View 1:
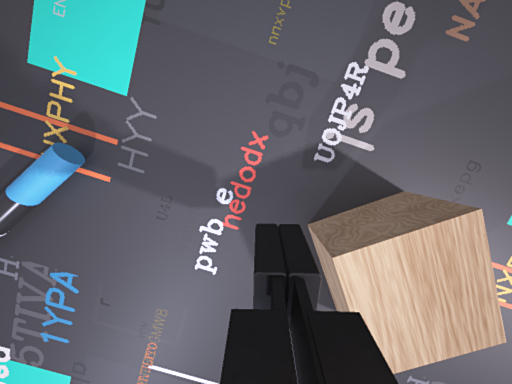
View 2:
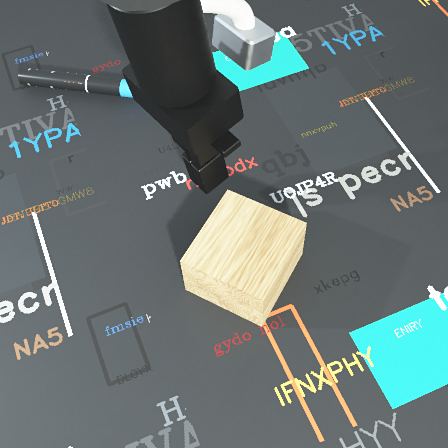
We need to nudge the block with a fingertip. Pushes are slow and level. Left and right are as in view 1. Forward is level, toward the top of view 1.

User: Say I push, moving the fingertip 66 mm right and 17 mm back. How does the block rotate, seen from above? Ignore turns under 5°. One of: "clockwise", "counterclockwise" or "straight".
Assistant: clockwise

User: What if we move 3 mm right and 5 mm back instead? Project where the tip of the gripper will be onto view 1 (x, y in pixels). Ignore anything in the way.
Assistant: (282, 254)

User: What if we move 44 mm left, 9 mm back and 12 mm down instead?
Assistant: (195, 250)

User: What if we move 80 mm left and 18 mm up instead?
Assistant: (82, 263)
